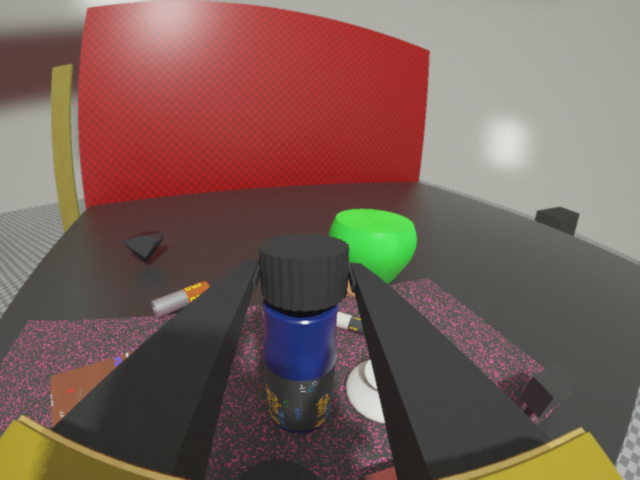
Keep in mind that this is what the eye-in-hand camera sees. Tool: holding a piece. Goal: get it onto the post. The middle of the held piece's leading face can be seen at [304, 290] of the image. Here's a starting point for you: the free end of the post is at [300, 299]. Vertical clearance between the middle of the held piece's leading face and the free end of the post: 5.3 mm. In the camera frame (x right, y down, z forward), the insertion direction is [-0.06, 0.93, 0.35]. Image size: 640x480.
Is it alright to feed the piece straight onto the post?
Not yet. Swing the piece's tail end 2° to the right and 6° toward the viewer, pivoting on its bottom. Move the piece 1.8 mm to the left. Then slide it straight on.
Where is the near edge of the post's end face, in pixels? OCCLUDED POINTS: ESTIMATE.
[300, 321]
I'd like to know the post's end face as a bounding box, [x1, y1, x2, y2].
[264, 281, 337, 321]
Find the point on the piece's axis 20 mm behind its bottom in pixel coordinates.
[304, 252]
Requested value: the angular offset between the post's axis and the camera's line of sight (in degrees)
57°
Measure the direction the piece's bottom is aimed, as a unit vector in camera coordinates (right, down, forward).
[-0.01, 0.97, 0.25]
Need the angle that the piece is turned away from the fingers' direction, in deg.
94°
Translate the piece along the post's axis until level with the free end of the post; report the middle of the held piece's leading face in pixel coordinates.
[304, 299]
